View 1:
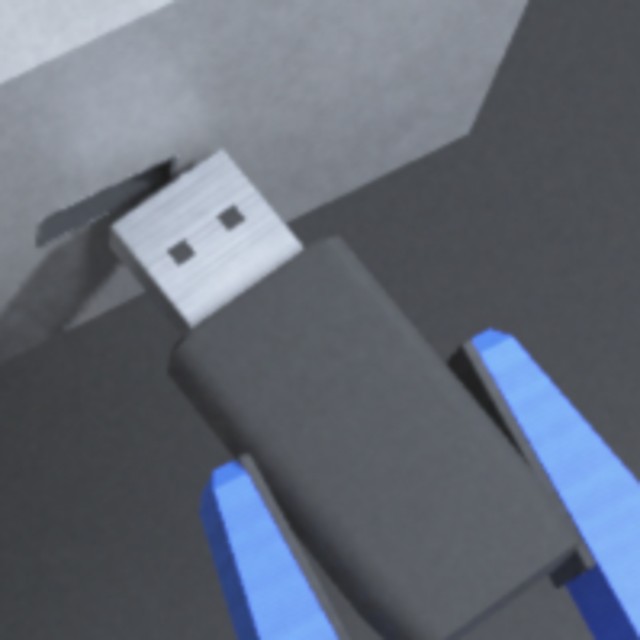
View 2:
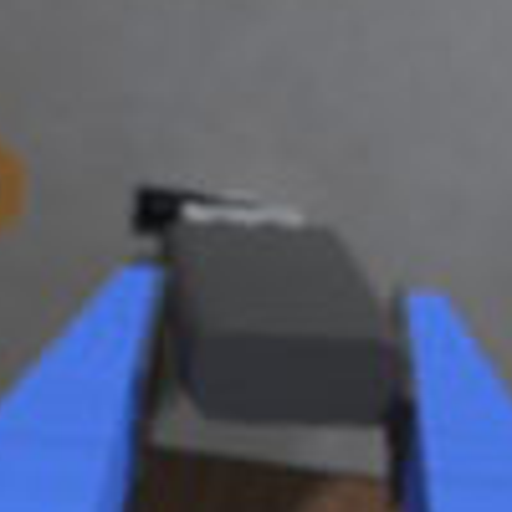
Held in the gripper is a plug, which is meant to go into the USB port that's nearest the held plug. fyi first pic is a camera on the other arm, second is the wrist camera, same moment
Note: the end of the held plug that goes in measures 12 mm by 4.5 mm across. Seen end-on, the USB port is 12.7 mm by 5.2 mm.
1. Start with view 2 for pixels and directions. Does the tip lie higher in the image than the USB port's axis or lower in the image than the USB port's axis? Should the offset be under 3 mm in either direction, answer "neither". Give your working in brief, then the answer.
Tip at (237, 228), USB port at (194, 218)
Gap along the axis ≈ 1.9 mm
Pushed straight in, it lands at (238, 224)
Its miss has a component of 5.4 px down in the image
Scale that way ≈ 9.23 px/mm
Offset = 5.4 / 9.23 = 0.6 mm
Answer: neither
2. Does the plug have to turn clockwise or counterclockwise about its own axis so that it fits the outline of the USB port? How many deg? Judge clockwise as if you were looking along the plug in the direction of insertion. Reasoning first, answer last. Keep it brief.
Across its tip, its midline runs from (180, 225) to (294, 231)
Matched to the USB port, that would run from (180, 222) to (294, 234)
So it's rolled about 3° counterclockwise
Answer: Clockwise, 3°
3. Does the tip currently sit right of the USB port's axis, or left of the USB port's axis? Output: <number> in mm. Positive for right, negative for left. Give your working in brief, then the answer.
Tip at (237, 228), USB port at (194, 218)
Gap along the axis ≈ 1.9 mm
Pushed straight in, it lands at (238, 224)
Its miss has a component of 44.5 px right
Scale that way ≈ 9.5 px/mm
Offset = 44.5 / 9.5 = 4.7 mm
Answer: 4.7
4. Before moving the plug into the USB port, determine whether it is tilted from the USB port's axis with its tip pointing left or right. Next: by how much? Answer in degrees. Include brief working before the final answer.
Tip at (237, 228)
30 mm back along its center line: (274, 319)
If it were straight, that would be at (226, 312)
The difference has a component of 47.5 px right
At about 11.49 px/mm, that's 47.5 / 11.49 = 4.1 mm
Its tail end leans asin(4.1 / 30) = 8° that way, so its tip points left
Answer: Left, 8°
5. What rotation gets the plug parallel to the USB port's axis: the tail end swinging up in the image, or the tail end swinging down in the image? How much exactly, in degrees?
Up, 1°
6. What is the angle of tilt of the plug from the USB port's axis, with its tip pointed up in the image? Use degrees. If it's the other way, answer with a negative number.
1
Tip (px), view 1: (164, 196)
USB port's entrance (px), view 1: (106, 201)
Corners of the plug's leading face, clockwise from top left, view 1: (109, 224), (221, 146), (218, 168), (107, 245)
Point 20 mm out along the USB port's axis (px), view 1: (220, 394)
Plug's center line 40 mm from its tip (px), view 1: (455, 555)
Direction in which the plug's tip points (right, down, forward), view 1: [-0.58, -0.78, 0.21]
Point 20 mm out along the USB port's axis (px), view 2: (181, 268)
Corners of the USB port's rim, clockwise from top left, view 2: (137, 185), (257, 202), (250, 250), (131, 233)
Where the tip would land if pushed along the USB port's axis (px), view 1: (153, 178)
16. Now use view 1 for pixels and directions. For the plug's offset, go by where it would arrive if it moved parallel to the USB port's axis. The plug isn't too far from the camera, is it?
Yes, it is.
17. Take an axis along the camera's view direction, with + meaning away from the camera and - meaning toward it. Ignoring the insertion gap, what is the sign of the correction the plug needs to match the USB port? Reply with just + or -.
-
